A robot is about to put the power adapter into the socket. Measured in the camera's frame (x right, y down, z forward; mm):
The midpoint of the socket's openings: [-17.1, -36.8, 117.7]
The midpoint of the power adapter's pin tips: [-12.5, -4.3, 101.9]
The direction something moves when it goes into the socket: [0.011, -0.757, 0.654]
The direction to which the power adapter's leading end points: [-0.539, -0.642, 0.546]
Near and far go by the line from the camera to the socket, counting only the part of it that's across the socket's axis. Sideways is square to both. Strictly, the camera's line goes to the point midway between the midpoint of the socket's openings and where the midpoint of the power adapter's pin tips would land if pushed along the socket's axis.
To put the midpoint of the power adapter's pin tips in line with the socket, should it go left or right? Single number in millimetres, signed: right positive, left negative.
-6.9
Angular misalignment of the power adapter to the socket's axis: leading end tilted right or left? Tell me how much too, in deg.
left, 32°
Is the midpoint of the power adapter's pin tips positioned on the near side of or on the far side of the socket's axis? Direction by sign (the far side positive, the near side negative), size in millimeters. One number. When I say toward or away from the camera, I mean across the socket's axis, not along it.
7.9
